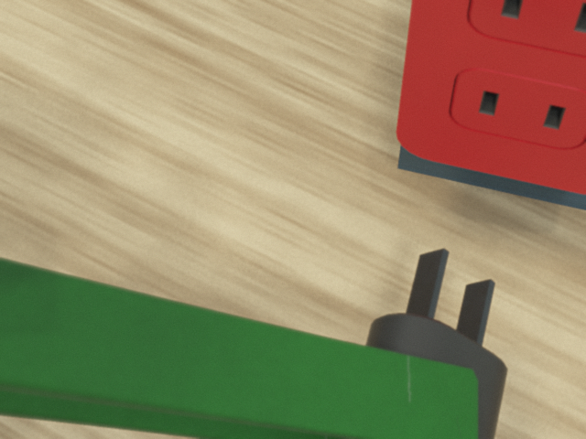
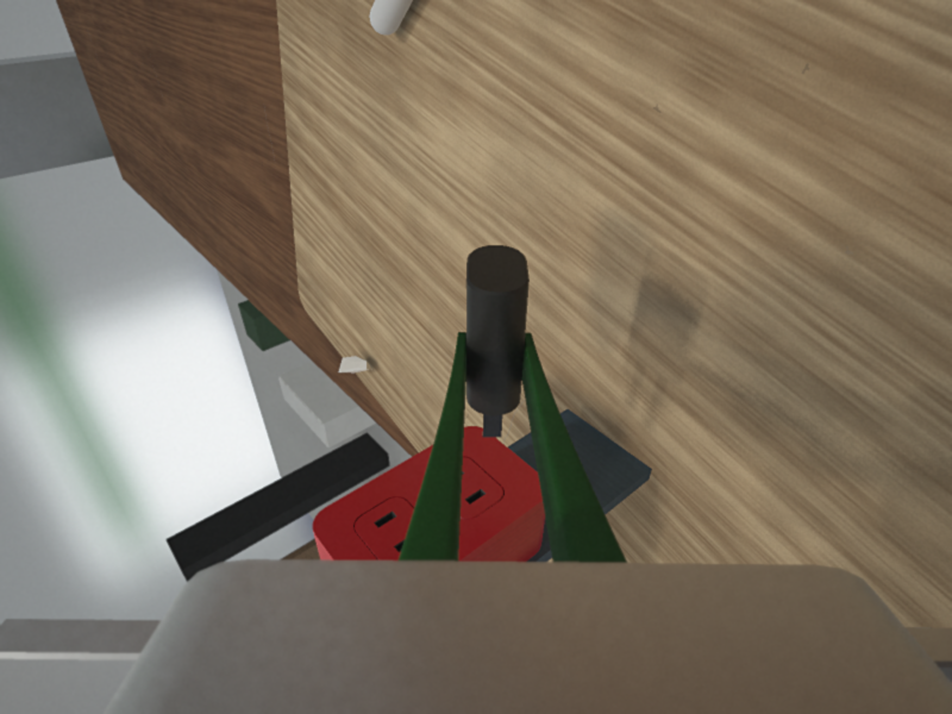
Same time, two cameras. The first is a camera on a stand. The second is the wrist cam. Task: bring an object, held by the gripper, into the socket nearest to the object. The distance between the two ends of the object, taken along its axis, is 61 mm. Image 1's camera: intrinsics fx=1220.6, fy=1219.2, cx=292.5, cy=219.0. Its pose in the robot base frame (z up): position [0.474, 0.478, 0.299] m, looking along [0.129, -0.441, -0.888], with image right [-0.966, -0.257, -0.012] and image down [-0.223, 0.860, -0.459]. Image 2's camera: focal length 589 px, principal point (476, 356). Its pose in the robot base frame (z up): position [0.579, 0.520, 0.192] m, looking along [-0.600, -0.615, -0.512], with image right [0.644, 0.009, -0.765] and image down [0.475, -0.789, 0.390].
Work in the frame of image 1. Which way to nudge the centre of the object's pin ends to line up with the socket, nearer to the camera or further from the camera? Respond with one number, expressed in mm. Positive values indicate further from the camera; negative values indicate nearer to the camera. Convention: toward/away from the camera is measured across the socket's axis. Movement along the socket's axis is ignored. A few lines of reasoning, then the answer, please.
Image 1: tip at (458, 267), socket at (521, 110)
Image 2: tip at (491, 423), socket at (464, 486)
Let g be the gap along the axis, d the offset away from image 1's camera, and s the offset to the right in image 1
s ≈ -5.3 mm
In image 1 it looks 30.9 mm out along the axis: 0.83 g + 0.55 d + 0.01 s = 30.9
In image 2 it looks 9.5 mm across the axis (right is positive): 0.76 d - 0.65 s = 9.5
Solving: g = 32.0 mm, d = 8.0 mm
So: -8.0

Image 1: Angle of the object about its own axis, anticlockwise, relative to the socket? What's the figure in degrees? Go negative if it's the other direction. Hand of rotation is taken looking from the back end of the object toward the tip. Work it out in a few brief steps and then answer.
Across its tip, its midline runs from (432, 249) to (483, 283)
Matched to the socket, that would run from (421, 258) to (495, 275)
So it's rolled about 40° clockwise
So: -40

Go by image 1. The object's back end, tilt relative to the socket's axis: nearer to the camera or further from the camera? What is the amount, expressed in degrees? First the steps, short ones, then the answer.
Tip at (458, 267)
10 mm back along its center line: (447, 314)
If it were straight, that would be at (447, 314)
The difference has a component of 0.0 px further from the camera
At about 2.19 px/mm, that's 0.0 / 2.19 = 0.0 mm
Its back end leans asin(0.0 / 10) = 0° that way
So: 0 deg
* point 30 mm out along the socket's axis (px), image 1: (492, 245)
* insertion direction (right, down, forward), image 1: [0.26, -0.86, 0.44]
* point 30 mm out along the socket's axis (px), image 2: (464, 429)
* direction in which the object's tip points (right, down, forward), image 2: [-0.01, 0.79, 0.61]
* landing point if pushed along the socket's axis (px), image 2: (489, 483)
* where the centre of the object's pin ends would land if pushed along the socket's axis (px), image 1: (489, 126)
